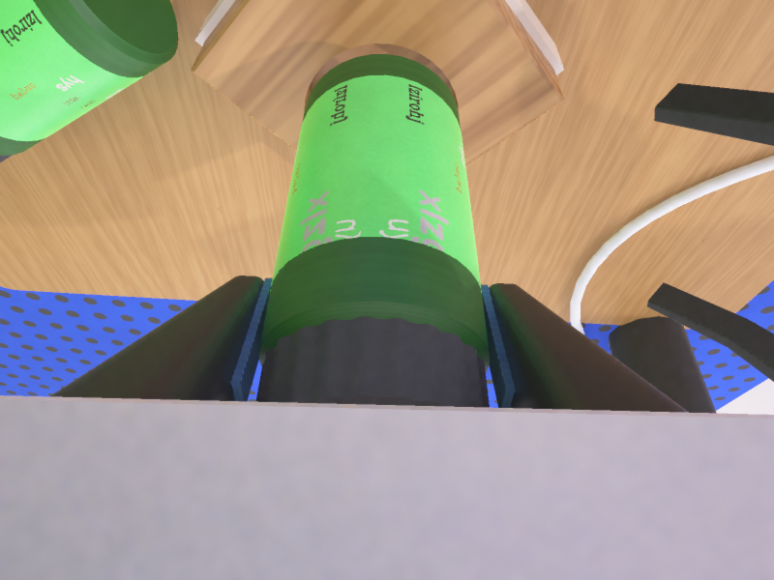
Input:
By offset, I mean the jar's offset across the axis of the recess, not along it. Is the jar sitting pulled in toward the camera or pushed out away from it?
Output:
Pulled in toward the camera, 10.8 mm.
